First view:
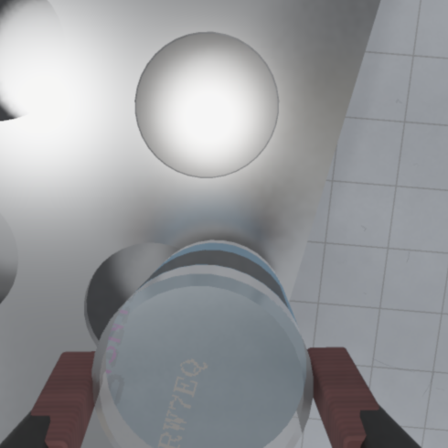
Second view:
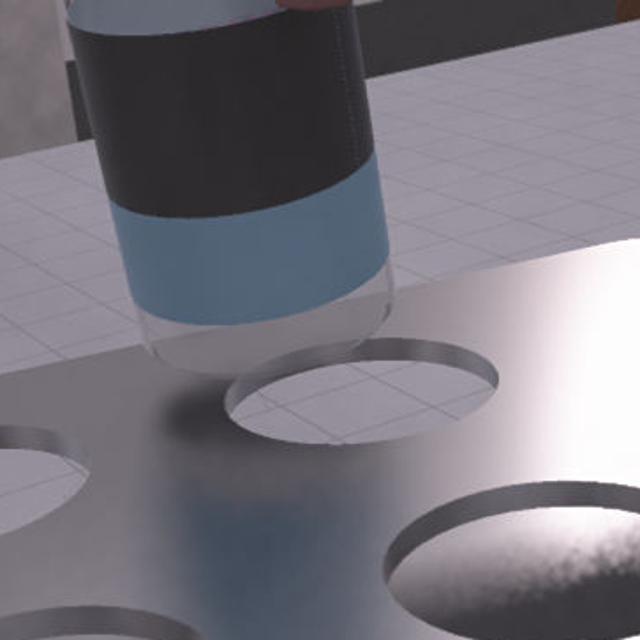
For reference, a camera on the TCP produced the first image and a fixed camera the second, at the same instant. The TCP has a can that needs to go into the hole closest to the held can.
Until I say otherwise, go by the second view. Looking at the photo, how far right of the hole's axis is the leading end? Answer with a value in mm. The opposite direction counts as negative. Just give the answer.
-13.4
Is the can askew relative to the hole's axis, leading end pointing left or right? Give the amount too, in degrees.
Right, 4°
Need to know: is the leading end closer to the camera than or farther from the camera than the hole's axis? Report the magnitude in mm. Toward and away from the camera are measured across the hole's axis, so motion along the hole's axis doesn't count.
Farther, 15.4 mm
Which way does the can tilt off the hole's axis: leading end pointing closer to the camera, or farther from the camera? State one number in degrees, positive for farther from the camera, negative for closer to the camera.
6
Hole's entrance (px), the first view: (152, 309)
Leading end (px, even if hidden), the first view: (216, 308)
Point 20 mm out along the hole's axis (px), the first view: (145, 332)
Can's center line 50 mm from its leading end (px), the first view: (206, 357)
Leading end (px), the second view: (270, 322)
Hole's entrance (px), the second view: (361, 387)
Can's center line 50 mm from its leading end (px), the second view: (213, 24)
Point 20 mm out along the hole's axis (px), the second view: (349, 266)
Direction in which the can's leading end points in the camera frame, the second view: [0.14, 0.86, 0.49]
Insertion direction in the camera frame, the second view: [0.08, 0.92, 0.39]
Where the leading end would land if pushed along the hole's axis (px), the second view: (275, 361)
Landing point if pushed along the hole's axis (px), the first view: (215, 301)
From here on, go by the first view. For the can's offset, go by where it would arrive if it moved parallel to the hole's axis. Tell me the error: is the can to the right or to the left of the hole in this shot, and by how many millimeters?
To the right, 19.6 millimeters
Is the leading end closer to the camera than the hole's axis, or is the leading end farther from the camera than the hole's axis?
Closer
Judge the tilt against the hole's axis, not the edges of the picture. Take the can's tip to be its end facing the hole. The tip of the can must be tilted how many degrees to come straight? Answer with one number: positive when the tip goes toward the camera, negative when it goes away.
+6°
